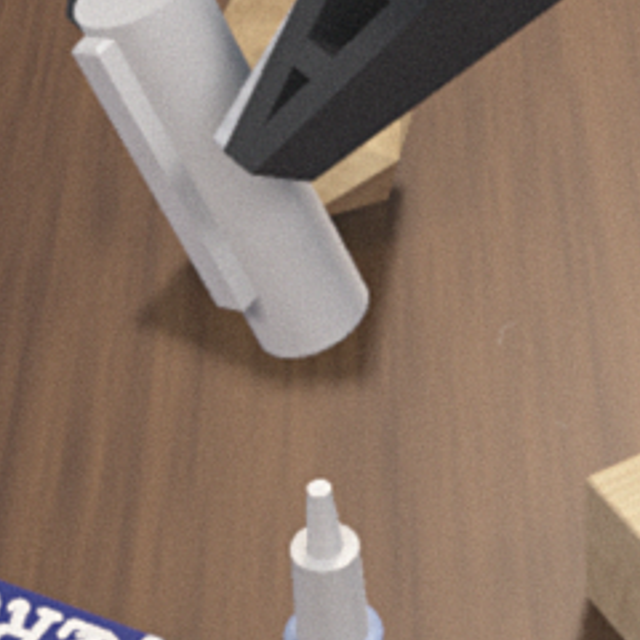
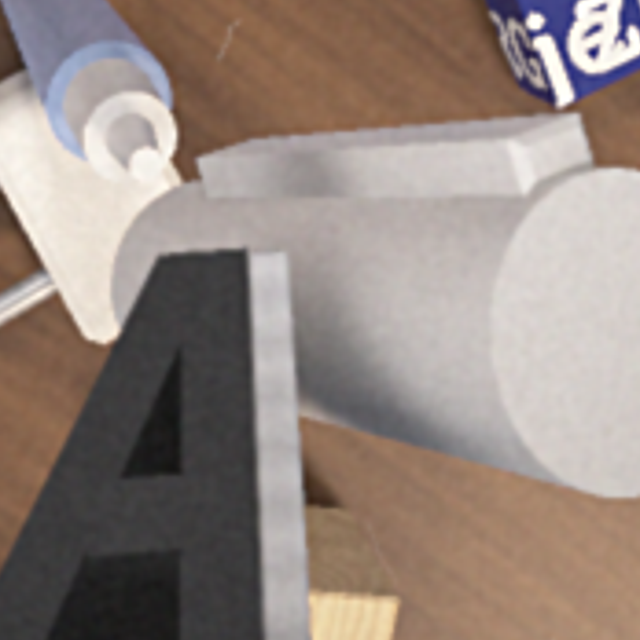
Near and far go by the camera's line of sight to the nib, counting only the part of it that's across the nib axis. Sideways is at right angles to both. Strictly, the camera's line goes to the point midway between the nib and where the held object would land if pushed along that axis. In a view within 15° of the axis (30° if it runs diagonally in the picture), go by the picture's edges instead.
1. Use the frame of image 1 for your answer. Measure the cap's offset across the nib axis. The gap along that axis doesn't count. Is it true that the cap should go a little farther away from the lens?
No
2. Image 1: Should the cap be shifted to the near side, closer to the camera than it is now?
Yes
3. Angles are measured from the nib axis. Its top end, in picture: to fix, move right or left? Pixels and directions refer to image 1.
right
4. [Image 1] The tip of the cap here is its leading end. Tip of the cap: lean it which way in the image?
Left
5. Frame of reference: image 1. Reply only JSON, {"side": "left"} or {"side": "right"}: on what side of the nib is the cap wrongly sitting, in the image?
{"side": "right"}
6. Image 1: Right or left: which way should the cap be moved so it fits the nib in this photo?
left
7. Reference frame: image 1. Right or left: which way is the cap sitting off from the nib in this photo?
right
